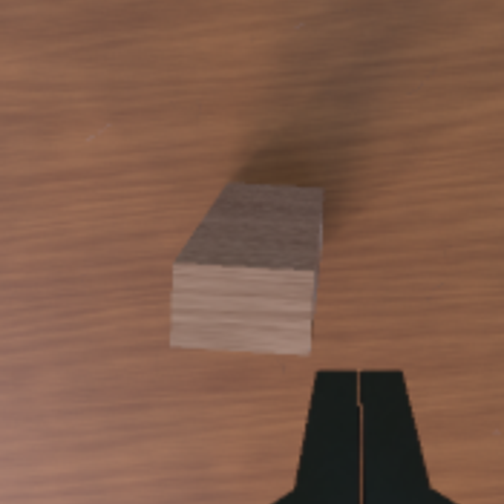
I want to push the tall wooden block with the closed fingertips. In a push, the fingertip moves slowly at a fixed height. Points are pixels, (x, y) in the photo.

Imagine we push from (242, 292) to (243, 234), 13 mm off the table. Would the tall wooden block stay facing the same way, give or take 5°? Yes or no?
No
